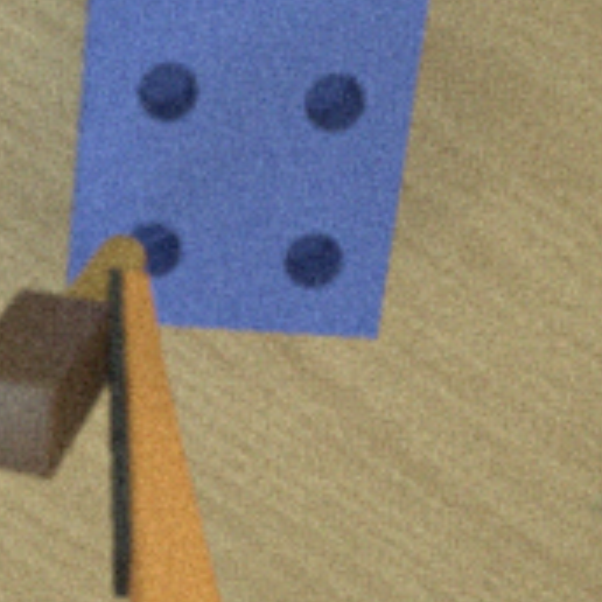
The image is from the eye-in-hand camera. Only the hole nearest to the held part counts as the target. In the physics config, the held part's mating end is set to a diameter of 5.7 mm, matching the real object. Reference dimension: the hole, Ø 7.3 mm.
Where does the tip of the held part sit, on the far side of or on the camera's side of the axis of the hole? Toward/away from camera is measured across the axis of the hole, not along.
camera's side
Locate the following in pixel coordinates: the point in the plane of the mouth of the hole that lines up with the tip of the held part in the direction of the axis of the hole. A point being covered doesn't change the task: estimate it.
(120, 238)
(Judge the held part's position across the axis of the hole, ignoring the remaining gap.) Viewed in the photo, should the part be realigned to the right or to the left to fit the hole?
Right
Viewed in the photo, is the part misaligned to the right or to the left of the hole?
Left
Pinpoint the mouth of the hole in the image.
(152, 250)
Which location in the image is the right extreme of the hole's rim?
(182, 246)
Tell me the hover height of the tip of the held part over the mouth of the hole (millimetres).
6.4
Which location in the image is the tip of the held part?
(123, 255)
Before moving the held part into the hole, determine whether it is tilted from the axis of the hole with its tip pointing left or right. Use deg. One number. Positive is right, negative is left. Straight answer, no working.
16
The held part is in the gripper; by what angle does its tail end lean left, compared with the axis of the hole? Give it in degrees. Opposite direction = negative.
16
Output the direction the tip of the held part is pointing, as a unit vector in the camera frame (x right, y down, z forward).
[0.27, -0.33, 0.90]
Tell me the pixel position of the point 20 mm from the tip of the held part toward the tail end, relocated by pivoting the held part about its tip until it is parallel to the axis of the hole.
(131, 318)
